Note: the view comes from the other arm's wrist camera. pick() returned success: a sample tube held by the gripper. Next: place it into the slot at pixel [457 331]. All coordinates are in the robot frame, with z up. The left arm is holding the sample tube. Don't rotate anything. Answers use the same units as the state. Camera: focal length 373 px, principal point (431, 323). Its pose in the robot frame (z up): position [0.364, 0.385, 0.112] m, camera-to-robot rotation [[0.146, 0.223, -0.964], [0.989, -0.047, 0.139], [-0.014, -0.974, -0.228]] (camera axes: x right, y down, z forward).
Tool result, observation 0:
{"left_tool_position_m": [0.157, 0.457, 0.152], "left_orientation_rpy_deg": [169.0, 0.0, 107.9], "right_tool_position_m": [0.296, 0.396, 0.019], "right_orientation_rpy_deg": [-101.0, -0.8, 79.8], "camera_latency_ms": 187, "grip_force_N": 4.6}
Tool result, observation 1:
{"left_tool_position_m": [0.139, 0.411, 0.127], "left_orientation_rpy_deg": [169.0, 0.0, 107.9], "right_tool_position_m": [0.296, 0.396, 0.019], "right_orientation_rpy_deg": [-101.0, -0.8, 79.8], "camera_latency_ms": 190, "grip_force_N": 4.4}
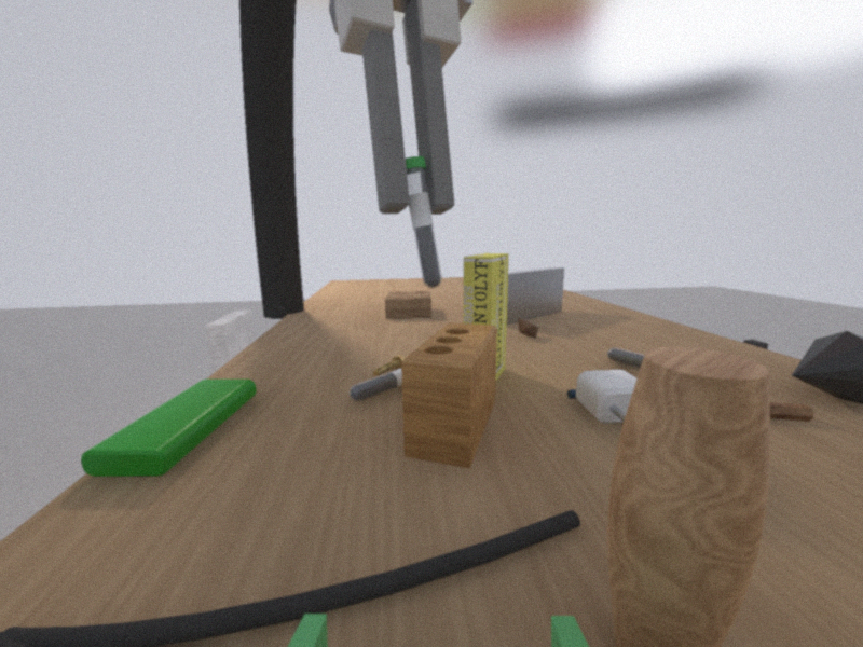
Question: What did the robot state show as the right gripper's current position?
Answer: [0.296, 0.396, 0.019]
